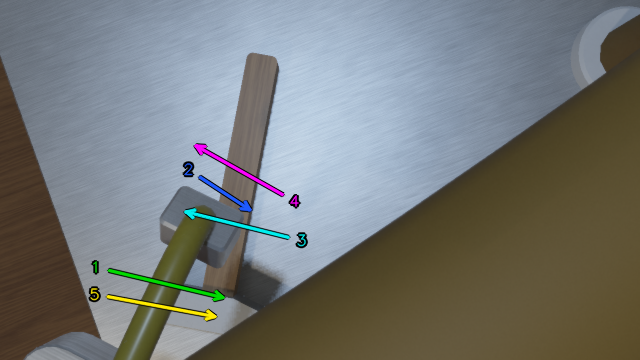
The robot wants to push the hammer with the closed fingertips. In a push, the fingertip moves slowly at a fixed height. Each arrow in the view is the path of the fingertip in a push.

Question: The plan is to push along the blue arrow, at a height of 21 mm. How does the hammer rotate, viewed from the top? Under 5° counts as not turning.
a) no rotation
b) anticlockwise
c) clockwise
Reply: c
